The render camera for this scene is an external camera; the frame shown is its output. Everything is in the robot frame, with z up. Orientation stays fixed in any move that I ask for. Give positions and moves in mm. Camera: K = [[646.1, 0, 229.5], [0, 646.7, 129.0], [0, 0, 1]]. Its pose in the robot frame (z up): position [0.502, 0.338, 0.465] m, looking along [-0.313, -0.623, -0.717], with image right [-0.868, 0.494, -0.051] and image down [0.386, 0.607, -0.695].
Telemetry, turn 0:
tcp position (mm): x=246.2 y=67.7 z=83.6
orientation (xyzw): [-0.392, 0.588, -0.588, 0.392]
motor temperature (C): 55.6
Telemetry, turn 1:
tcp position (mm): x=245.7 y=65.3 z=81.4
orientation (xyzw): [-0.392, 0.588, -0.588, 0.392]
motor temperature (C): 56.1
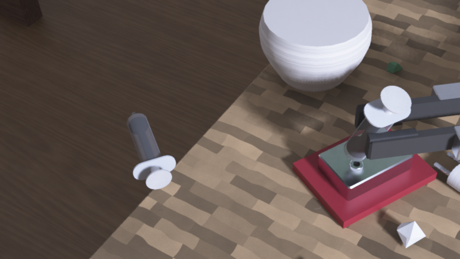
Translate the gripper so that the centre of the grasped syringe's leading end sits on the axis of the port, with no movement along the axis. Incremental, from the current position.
x=-4.5 y=4.7 z=0.0
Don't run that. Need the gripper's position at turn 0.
x=246.2 y=67.7 z=83.6
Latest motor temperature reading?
56.1 C
